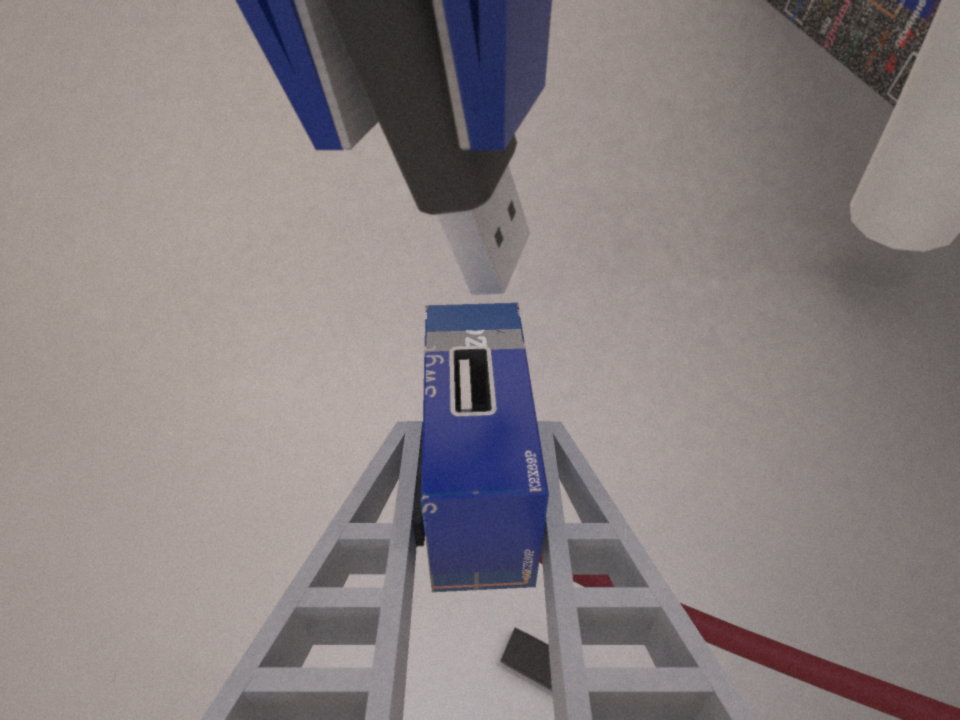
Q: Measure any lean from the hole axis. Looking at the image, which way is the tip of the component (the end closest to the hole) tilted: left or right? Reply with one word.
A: right
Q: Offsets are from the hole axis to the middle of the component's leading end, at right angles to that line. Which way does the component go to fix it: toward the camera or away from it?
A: Toward the camera, 3.5 mm.
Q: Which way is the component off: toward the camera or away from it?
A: Away from the camera, 3.5 mm.
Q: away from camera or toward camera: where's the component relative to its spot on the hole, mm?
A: away from camera, 3.5 mm
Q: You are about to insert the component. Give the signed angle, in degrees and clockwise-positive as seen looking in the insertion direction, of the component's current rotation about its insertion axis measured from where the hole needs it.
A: +22°
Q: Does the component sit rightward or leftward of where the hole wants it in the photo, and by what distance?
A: Rightward, 3.8 mm
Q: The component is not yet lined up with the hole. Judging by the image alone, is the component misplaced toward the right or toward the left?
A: Toward the right
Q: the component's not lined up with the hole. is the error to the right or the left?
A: to the right
